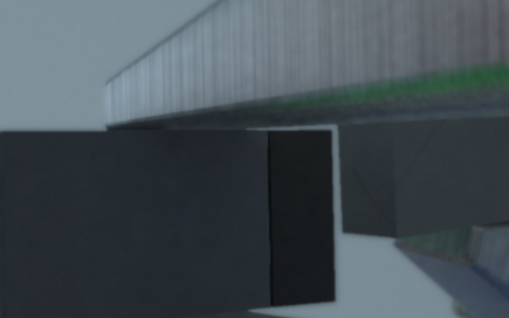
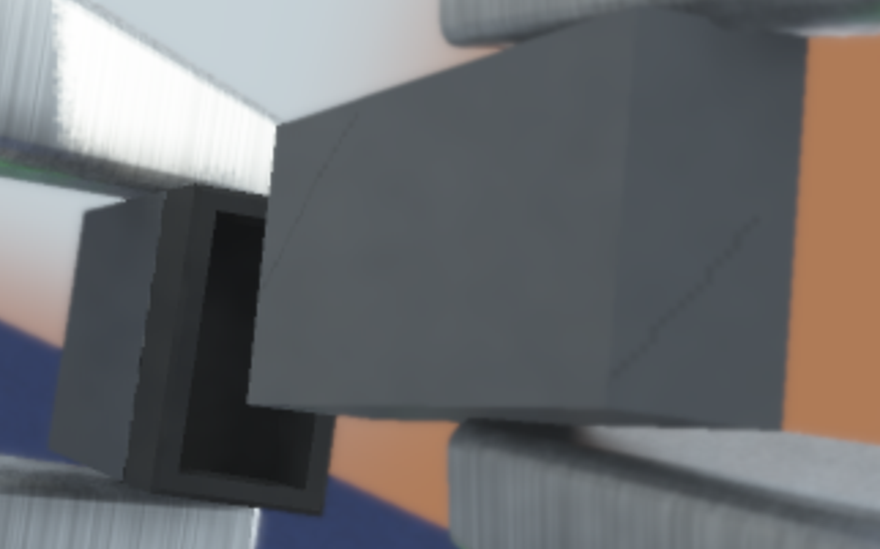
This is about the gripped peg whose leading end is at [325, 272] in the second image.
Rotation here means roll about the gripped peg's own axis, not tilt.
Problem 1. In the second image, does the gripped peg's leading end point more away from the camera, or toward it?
Away
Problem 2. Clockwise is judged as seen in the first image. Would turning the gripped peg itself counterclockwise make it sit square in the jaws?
No
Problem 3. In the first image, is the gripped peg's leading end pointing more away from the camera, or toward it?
Toward
